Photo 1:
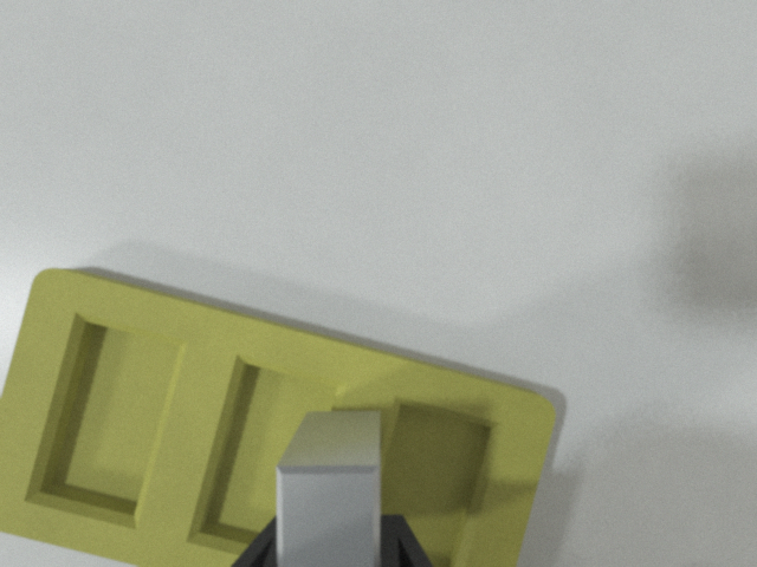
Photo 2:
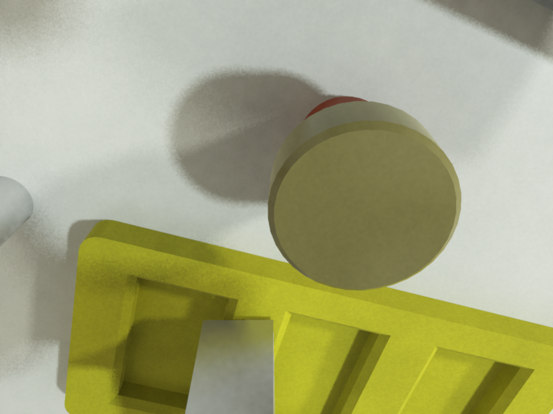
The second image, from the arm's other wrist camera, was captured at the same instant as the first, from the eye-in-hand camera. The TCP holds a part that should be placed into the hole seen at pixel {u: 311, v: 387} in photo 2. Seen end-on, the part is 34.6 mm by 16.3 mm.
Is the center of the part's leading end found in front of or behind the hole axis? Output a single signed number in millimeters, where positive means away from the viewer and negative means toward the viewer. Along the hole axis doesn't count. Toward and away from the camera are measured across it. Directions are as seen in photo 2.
-5
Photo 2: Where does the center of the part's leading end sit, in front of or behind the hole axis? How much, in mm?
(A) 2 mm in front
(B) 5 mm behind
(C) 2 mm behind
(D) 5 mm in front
D
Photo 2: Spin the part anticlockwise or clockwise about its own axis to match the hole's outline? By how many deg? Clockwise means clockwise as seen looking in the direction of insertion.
16° clockwise
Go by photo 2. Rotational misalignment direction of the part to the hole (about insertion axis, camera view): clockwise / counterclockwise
counterclockwise
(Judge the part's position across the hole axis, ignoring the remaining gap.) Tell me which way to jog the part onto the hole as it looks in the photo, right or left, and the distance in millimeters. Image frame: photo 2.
Right, 18 millimeters
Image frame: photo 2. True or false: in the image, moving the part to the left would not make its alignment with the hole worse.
False
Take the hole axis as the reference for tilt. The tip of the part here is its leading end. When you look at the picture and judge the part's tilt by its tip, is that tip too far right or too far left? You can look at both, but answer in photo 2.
The tip is too far left.
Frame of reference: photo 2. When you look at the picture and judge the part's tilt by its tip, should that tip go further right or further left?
The tip should go further right.
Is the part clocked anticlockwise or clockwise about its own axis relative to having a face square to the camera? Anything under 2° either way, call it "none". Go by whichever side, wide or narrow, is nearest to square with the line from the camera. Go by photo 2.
anticlockwise
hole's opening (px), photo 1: (266, 462)
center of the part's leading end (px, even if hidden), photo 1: (344, 486)
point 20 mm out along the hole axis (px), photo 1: (248, 497)
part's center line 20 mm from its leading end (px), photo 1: (337, 526)
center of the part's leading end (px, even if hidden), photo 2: (241, 371)
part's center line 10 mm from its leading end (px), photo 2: (239, 403)
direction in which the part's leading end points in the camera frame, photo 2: [0.00, -0.46, 0.89]
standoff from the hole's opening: 1 mm
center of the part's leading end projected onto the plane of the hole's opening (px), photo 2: (241, 370)
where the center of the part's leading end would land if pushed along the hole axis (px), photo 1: (344, 485)
